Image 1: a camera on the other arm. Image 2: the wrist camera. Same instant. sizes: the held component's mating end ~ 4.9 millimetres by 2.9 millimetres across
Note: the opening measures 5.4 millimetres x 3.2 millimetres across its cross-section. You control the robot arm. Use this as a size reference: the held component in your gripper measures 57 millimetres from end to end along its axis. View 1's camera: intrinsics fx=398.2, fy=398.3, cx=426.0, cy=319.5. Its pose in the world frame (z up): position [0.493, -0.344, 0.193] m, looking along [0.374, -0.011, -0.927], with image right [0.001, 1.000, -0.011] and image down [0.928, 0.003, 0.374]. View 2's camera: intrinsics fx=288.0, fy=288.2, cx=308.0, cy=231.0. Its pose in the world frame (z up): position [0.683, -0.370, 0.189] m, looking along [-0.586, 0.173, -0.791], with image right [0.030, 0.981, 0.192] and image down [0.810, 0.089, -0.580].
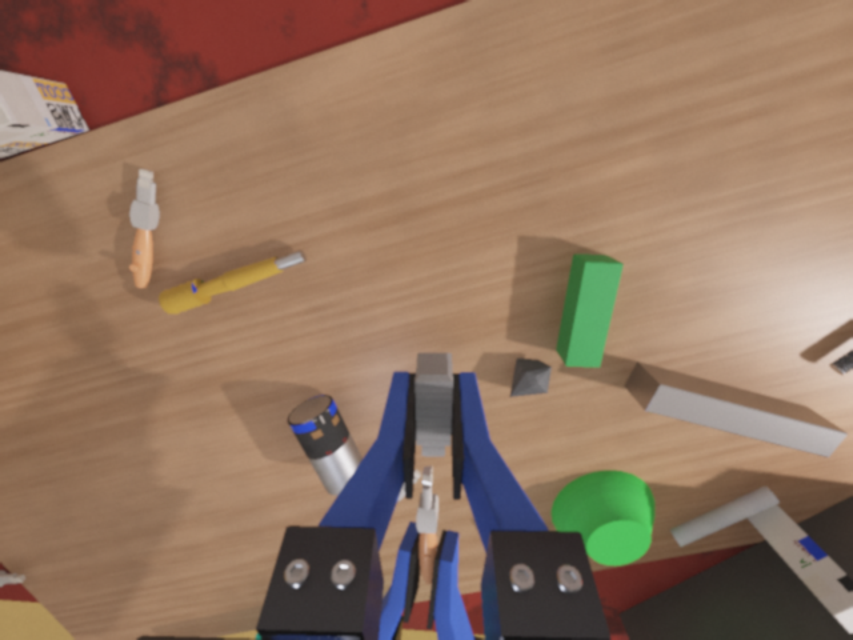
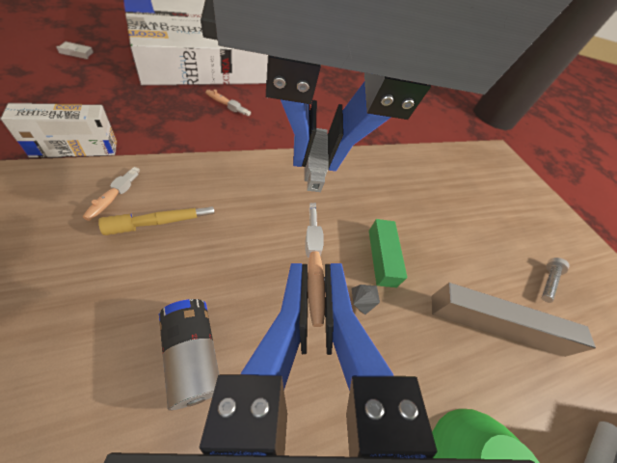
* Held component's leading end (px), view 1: [427, 470]
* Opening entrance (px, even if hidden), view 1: [433, 444]
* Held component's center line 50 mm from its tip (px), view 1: [428, 566]
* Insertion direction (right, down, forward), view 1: [0.00, -0.84, -0.55]
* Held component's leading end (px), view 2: [312, 205]
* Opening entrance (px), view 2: [315, 186]
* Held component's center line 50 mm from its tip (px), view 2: [317, 307]
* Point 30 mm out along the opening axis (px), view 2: [316, 241]
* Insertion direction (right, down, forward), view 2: [0.01, -0.91, 0.42]
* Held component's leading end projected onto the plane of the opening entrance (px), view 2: [312, 184]
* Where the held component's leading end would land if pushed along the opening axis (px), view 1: [427, 447]
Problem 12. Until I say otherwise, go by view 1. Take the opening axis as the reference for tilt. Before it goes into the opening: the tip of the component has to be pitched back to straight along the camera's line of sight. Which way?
Toward the lens
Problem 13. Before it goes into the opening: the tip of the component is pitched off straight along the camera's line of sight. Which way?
Away from the lens
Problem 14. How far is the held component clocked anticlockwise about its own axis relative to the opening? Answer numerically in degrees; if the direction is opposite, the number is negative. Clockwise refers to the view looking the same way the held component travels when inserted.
+4.5
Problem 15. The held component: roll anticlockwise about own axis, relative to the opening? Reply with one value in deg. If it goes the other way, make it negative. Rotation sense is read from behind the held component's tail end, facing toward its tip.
+4.5
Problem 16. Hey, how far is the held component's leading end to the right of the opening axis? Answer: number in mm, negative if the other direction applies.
-2
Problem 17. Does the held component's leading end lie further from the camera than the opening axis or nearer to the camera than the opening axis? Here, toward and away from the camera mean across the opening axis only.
Nearer
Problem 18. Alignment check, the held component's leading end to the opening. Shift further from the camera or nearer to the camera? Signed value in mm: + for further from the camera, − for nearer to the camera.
+1
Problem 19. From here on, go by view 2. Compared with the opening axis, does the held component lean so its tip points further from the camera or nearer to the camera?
Further
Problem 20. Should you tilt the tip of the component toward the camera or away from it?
toward
